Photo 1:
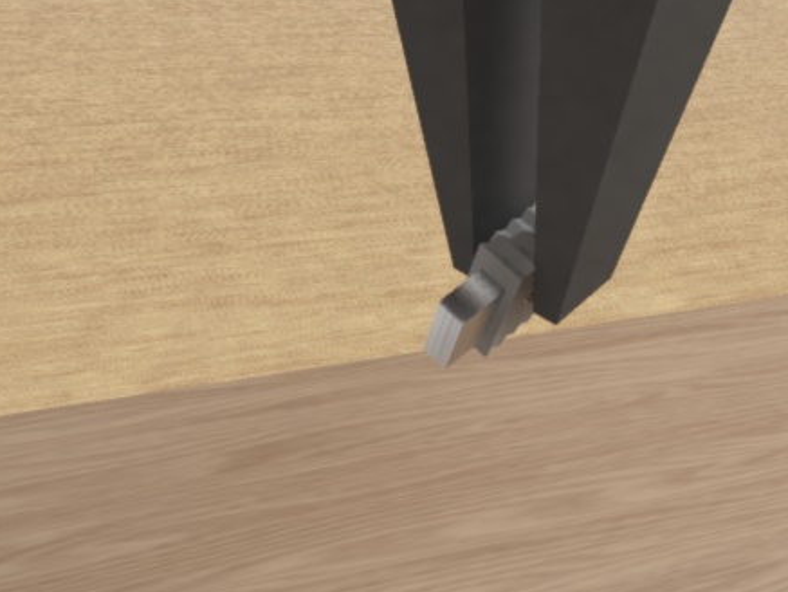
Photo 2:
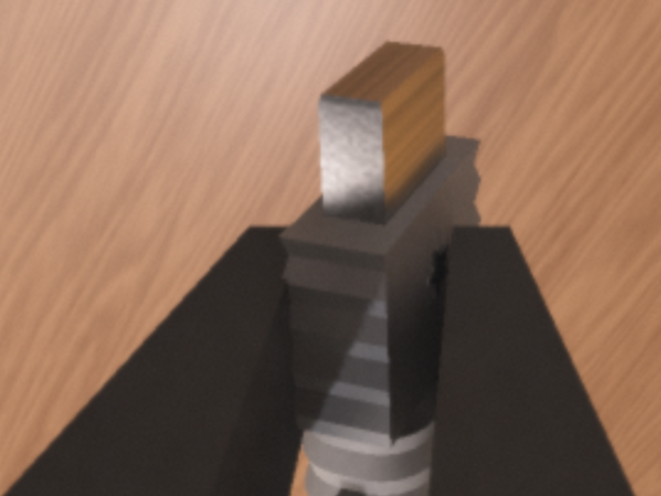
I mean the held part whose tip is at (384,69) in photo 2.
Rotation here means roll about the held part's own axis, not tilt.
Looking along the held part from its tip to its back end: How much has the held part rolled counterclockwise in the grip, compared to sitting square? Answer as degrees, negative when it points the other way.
-18.2
